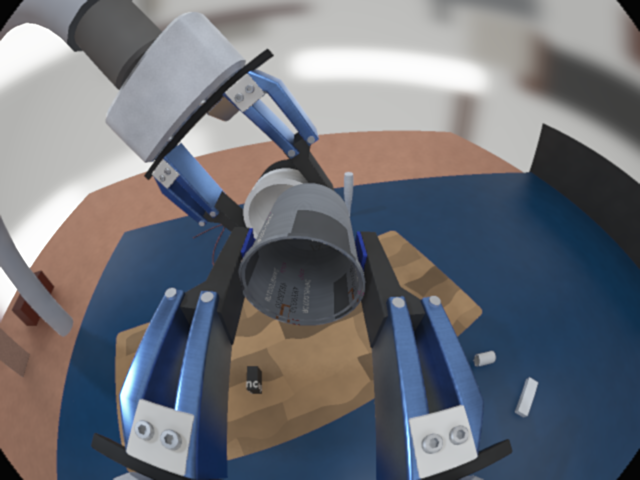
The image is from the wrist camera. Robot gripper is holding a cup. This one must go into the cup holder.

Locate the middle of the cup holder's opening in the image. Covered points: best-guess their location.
[283, 217]

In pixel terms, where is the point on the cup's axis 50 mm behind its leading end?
[302, 275]

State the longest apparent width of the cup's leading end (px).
77 px

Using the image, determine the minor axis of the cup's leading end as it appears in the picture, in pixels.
67 px

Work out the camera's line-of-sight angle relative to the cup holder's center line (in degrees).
29°

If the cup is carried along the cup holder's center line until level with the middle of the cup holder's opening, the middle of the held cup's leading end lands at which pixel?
[310, 201]

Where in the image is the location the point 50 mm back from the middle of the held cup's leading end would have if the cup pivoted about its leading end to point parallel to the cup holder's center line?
[307, 273]

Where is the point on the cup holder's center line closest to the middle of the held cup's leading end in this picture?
[278, 237]

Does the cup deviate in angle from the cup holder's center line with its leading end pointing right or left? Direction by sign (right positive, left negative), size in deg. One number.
3

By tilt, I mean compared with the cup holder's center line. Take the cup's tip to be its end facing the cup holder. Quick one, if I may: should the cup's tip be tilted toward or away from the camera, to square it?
Away

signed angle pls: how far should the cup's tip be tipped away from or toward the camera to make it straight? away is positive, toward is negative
+2°

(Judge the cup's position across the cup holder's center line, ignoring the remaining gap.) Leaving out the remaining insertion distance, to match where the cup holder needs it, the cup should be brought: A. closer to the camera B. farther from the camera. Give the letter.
B

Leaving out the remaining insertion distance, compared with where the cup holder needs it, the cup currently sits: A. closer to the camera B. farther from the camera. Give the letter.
A
